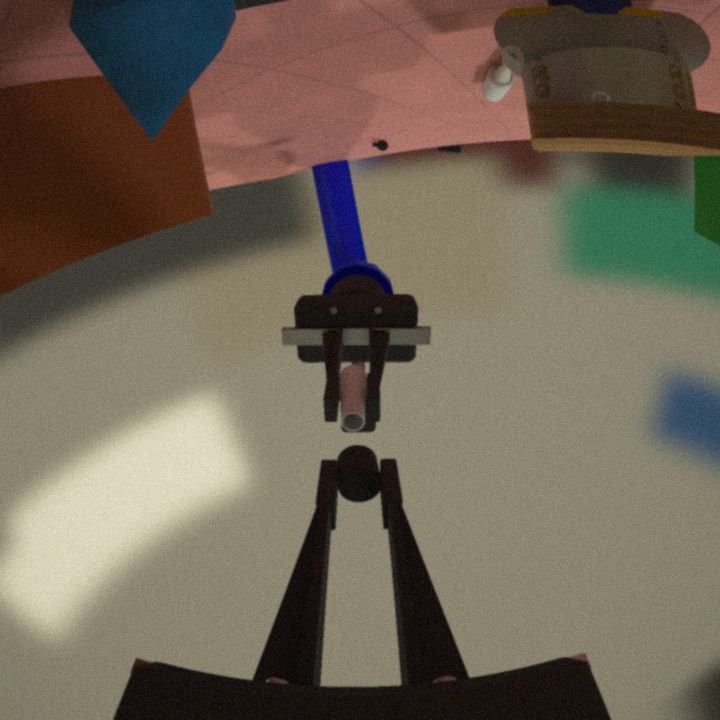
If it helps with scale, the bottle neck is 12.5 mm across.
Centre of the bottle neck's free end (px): [352, 421]
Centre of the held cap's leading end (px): [356, 461]
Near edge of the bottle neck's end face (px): [352, 411]
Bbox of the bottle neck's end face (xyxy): [340, 411, 364, 431]
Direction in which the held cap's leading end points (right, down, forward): [-0.05, -0.29, 0.95]
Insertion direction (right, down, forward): [0.01, -0.44, 0.90]
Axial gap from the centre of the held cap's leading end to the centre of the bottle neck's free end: 27 mm
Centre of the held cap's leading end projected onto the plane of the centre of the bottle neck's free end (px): [356, 426]
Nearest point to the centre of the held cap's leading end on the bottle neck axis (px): [352, 456]
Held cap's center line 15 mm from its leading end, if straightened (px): [357, 484]

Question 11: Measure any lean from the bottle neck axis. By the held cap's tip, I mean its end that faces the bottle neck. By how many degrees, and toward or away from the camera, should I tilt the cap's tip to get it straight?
9 degrees, toward the camera.

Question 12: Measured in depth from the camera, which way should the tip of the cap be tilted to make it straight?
Toward the camera

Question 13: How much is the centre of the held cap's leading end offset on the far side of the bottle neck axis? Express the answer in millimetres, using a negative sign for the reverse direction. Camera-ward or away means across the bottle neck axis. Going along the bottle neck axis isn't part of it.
3

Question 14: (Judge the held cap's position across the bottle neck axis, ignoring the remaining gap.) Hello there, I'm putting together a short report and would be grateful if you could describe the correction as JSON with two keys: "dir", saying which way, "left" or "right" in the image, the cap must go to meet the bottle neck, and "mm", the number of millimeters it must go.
{"dir": "left", "mm": 2}

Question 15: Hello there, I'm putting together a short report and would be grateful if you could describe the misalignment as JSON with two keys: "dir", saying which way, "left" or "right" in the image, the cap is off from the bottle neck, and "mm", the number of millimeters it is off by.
{"dir": "right", "mm": 2}

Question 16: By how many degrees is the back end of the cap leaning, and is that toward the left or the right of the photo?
3°, toward the right.

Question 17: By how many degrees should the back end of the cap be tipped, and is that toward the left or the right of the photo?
3°, toward the left.
